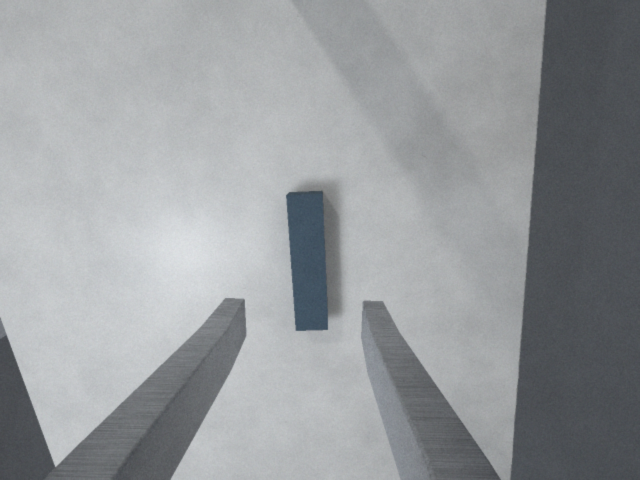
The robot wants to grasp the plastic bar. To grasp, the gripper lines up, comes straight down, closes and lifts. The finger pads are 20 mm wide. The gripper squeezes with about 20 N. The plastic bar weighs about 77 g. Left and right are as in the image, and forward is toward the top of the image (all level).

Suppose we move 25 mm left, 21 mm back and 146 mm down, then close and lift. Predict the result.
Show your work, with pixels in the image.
Open fingertips: (257, 261) and (318, 262)
Their height above the table: 9 mm
Way in: a finger hits the plastic bar at (325, 256).
Answer: A finger hits the plastic bar on the way in.
